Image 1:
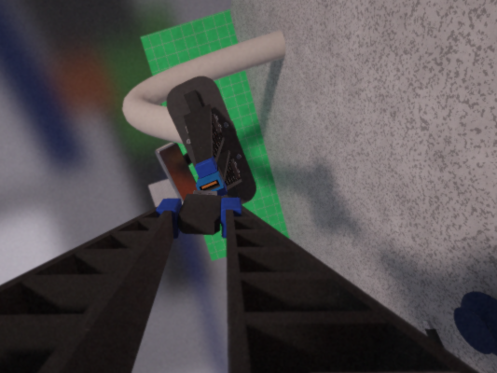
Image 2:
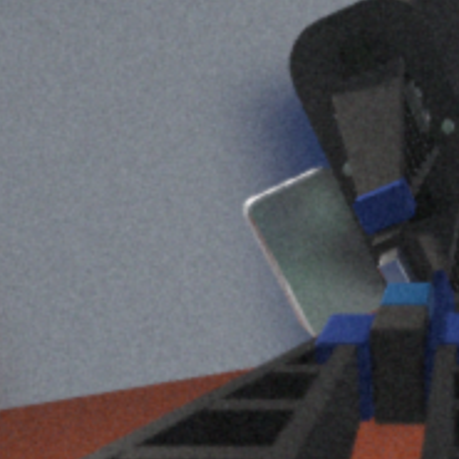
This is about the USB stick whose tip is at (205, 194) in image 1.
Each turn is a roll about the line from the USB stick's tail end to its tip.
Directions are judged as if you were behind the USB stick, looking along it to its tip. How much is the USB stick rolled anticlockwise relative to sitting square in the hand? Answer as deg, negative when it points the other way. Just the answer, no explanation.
-4.1

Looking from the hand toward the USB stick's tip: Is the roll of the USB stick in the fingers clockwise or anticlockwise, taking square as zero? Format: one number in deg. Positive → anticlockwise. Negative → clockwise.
-4.1

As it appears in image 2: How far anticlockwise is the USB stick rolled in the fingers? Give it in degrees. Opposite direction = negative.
4.1

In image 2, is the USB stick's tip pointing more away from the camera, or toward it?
toward
